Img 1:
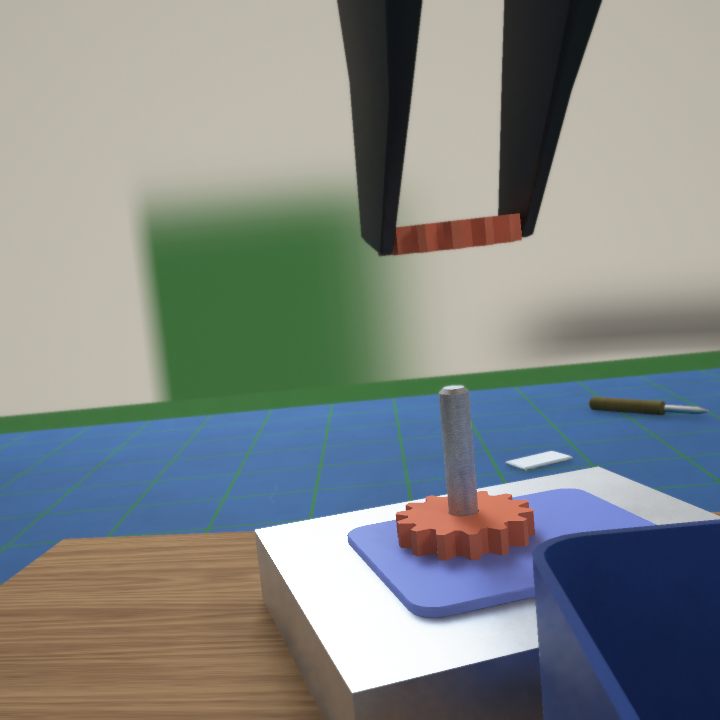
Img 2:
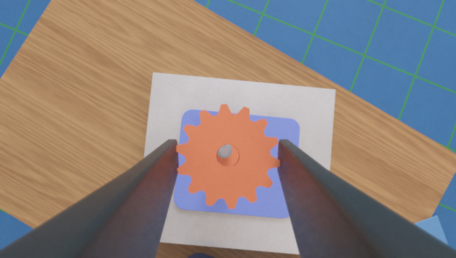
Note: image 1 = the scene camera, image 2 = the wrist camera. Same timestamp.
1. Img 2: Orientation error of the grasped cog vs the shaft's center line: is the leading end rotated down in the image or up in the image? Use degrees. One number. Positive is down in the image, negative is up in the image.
0.5
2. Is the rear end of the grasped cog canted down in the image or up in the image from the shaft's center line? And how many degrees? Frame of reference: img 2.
Up, 0.5 degrees
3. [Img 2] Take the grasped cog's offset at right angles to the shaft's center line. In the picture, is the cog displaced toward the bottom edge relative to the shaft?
Yes
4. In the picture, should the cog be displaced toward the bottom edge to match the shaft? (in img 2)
No
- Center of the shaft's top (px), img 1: (453, 387)
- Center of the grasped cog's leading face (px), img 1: (449, 247)
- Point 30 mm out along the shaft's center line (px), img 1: (446, 294)
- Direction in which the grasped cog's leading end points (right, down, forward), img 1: [0.11, 0.98, 0.14]
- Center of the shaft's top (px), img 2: (224, 150)
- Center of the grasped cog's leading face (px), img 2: (227, 155)
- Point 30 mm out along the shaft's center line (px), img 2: (224, 150)
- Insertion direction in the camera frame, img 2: [-0.02, 0.06, 1.00]
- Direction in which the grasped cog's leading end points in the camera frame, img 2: [0.00, 0.07, 1.00]
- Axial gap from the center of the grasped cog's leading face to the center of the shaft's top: 0.0443 m
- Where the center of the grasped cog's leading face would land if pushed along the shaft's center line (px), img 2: (226, 153)
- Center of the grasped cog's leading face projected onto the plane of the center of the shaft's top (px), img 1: (460, 387)
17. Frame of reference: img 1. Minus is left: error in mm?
2.1 mm
